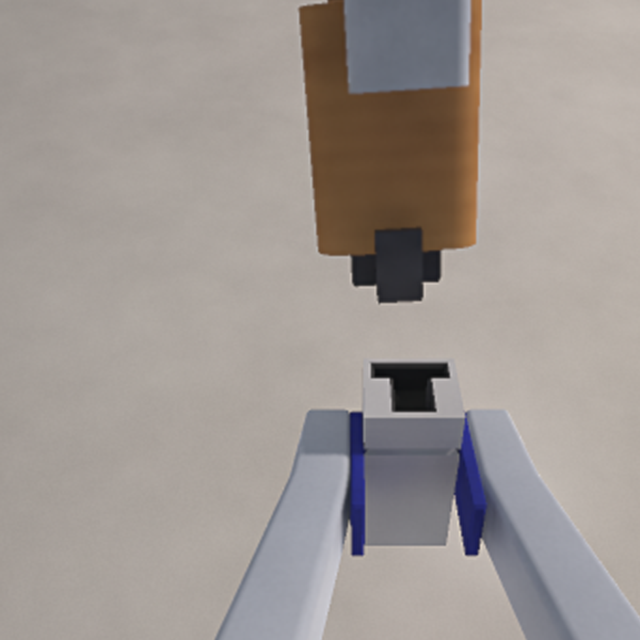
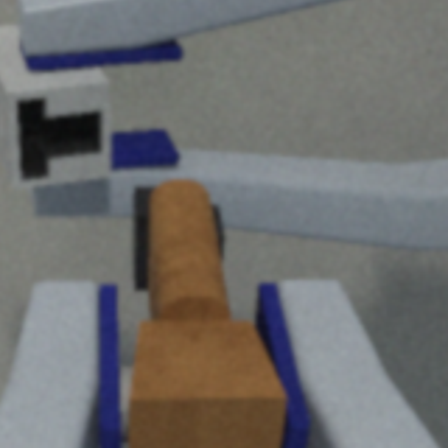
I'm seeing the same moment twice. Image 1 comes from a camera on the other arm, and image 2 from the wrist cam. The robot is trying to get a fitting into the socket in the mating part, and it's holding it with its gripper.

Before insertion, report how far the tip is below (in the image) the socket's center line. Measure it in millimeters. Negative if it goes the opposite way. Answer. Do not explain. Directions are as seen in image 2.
4.1

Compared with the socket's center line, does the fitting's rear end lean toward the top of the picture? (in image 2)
no

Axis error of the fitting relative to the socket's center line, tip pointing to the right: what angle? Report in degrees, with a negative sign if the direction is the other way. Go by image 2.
14.5
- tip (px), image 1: [397, 289]
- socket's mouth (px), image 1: [411, 386]
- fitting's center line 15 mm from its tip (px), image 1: [394, 173]
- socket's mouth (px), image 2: [60, 136]
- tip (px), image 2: [175, 221]
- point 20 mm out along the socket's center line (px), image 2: [91, 189]
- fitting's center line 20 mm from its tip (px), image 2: [184, 301]
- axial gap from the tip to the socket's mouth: 25.5 mm
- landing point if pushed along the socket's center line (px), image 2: [127, 152]
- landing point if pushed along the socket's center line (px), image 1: [390, 429]
